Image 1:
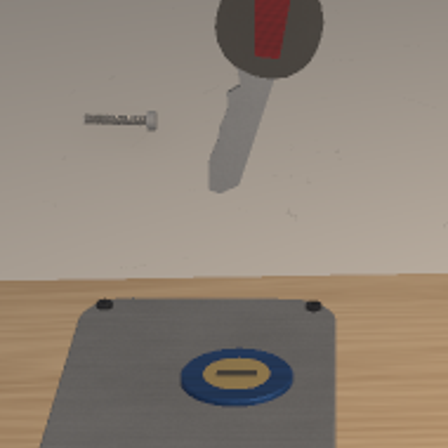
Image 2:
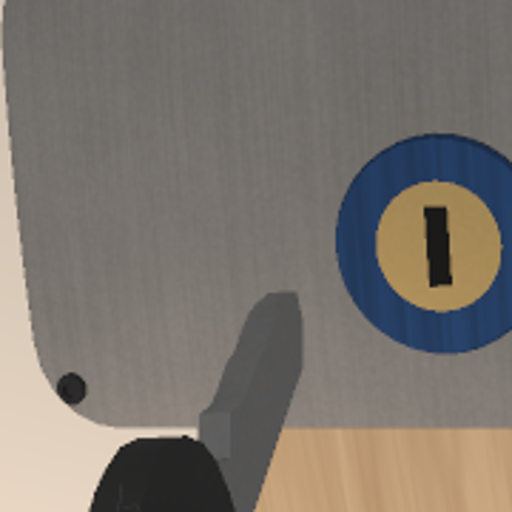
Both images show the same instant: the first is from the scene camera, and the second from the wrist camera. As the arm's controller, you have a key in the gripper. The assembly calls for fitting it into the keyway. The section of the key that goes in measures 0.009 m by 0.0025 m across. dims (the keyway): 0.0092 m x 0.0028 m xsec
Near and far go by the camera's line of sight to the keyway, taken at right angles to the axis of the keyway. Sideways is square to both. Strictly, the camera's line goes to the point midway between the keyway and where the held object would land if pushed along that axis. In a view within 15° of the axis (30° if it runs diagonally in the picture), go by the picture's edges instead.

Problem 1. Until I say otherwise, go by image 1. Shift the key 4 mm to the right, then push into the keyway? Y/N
No. Swing the key's back end 19° to the left and 6° toward the viewer, pivoting on its leading end. Then make that move, and push it straight in.
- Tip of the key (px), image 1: [214, 190]
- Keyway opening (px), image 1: [236, 373]
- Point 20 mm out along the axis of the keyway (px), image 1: [234, 292]
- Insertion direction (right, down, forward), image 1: [-0.02, 0.88, 0.47]
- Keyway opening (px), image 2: [438, 246]
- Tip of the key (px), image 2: [285, 305]
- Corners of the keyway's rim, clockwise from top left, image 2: [423, 206], [447, 206], [452, 286], [429, 286]
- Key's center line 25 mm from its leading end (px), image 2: [214, 492]
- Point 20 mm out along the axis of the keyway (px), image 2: [381, 285]
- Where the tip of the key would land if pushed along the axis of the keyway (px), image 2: [434, 214]
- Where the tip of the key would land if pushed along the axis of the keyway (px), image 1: [220, 373]
